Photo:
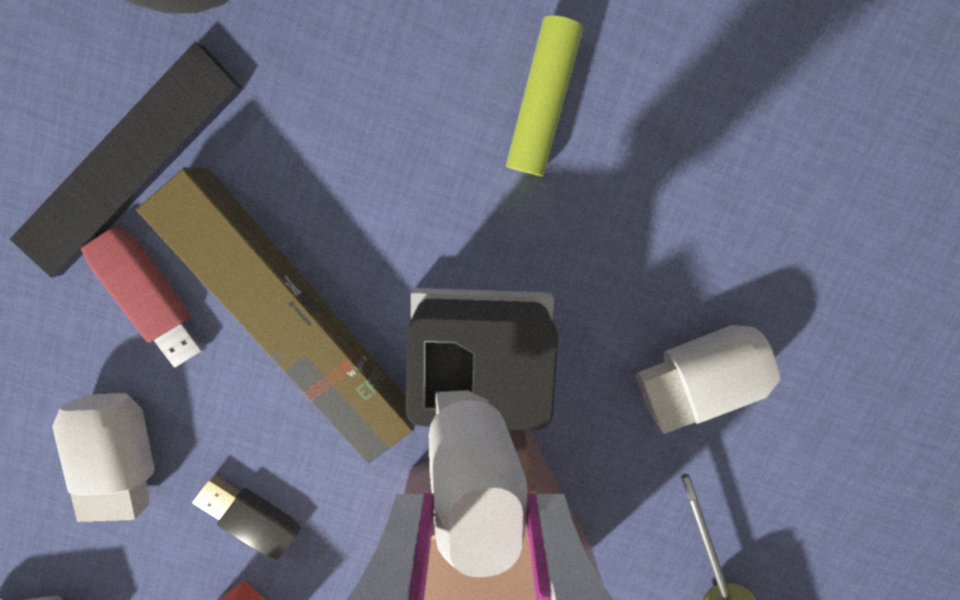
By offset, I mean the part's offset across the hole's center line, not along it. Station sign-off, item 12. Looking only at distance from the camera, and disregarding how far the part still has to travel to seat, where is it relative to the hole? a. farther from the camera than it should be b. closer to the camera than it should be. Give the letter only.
a

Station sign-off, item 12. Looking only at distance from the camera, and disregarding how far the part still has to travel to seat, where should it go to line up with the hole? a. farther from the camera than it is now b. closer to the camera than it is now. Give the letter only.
b

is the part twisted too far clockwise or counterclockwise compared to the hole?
counterclockwise

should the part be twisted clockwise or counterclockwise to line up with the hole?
clockwise

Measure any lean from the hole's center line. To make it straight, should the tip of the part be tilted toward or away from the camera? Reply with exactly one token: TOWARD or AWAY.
AWAY

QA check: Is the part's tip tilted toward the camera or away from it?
The tip is tilted 2° toward the camera.

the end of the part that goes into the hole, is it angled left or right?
left

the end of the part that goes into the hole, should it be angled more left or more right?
right

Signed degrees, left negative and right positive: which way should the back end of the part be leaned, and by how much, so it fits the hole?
-8°

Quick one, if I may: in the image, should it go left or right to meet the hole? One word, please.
left

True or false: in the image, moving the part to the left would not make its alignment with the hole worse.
True
